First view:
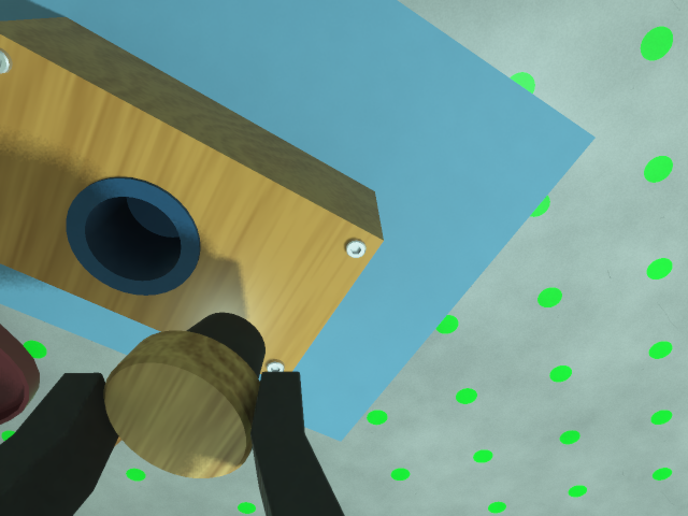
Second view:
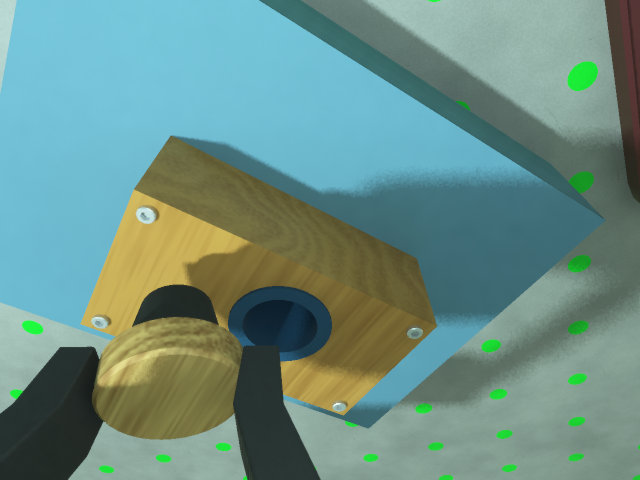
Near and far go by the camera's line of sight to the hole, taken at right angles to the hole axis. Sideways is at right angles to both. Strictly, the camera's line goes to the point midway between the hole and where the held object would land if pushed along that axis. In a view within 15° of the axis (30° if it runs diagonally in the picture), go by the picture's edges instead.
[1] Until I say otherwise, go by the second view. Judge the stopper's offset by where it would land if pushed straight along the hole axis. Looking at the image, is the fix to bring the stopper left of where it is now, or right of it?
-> The fix is to bring it right.
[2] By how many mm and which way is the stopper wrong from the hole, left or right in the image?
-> 31.2 mm left
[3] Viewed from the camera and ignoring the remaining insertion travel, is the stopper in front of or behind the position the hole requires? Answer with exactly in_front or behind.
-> in_front
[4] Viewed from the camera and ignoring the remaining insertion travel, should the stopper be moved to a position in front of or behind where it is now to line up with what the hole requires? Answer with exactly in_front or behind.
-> behind
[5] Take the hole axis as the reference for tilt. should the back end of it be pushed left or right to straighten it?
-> left
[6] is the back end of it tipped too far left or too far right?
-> right
